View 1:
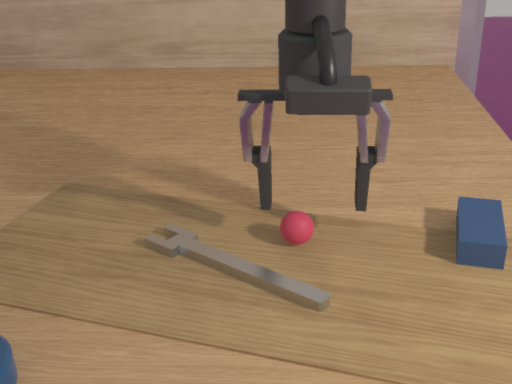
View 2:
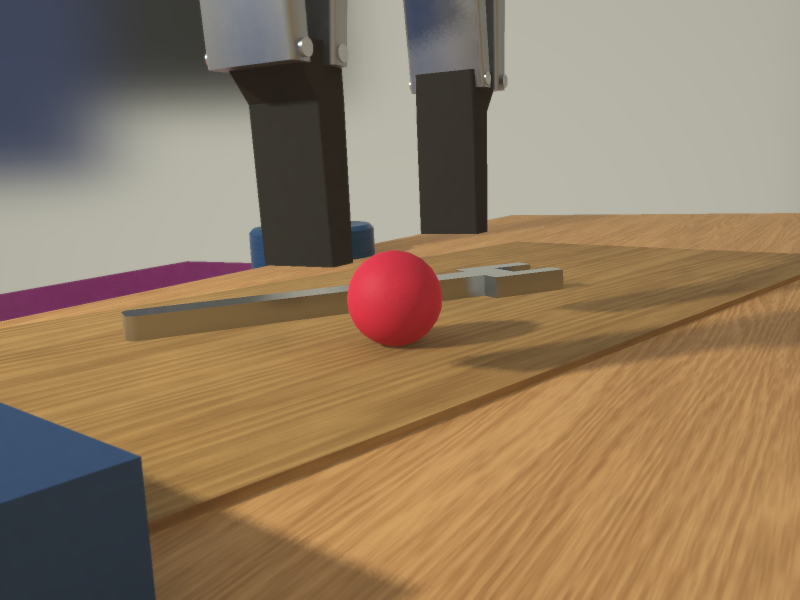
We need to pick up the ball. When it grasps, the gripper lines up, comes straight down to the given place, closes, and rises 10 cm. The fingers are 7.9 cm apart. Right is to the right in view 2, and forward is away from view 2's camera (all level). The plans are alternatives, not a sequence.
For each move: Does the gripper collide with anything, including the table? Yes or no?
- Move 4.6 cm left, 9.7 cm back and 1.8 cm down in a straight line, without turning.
Yes
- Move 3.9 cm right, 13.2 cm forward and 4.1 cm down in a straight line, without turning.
Yes
